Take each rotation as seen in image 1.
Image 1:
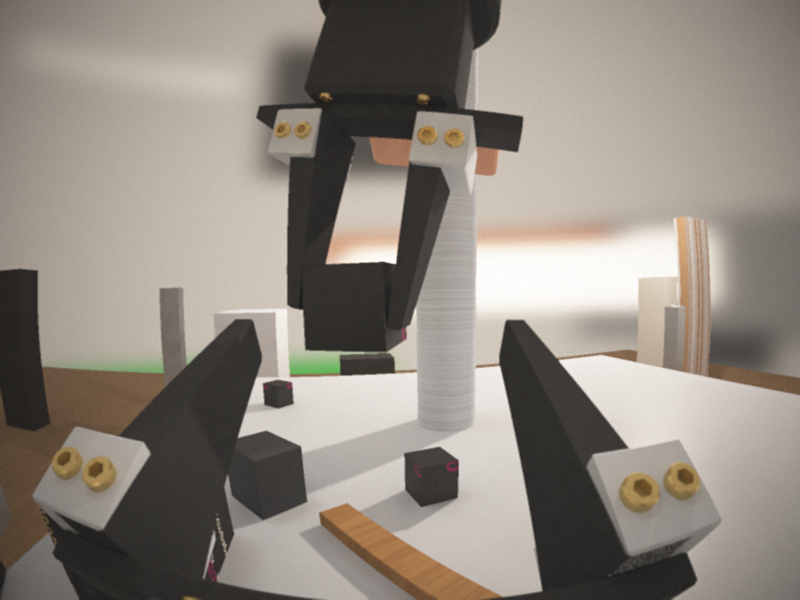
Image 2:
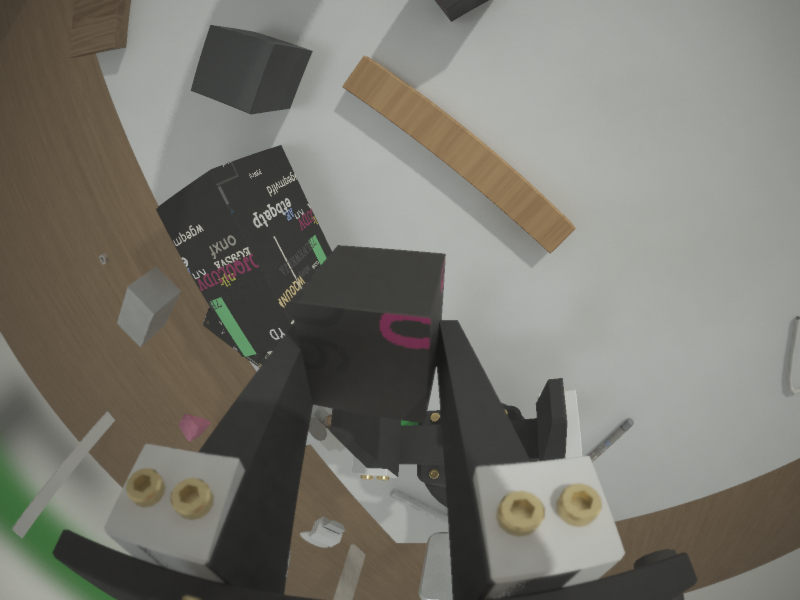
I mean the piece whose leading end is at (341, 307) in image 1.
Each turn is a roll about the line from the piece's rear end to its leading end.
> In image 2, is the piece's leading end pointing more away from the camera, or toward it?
Away
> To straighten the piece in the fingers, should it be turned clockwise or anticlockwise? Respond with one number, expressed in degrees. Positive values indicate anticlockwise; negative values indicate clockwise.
-11
